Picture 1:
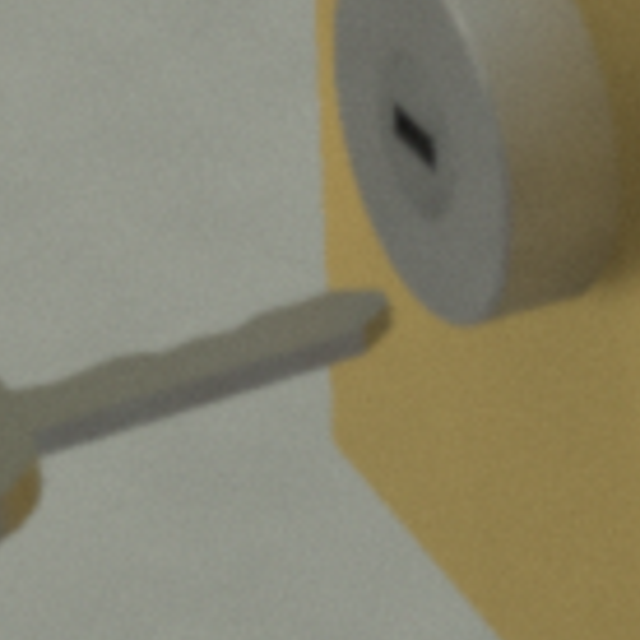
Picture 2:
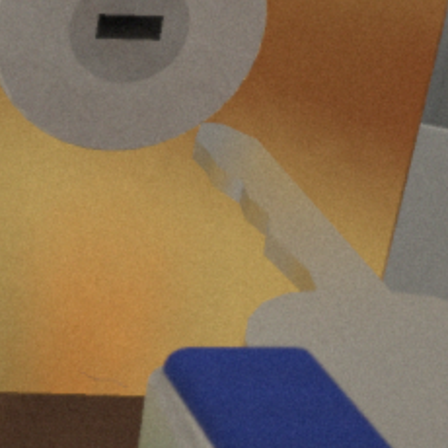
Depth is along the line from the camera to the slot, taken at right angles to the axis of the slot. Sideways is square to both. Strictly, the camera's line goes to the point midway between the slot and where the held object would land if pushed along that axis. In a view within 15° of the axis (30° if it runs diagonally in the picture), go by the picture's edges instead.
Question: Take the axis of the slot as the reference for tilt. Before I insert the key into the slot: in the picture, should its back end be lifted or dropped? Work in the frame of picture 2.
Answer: Lifted
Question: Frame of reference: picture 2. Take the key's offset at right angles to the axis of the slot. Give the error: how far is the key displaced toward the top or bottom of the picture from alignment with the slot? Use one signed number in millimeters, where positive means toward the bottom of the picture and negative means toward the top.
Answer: +2.2 mm
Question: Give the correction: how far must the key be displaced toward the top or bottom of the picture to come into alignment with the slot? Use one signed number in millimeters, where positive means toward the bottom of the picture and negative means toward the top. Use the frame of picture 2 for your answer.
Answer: -2.2 mm
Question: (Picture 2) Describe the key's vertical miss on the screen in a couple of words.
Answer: Too far down
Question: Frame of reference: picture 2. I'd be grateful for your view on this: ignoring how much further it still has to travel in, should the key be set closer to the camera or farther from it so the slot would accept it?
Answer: closer
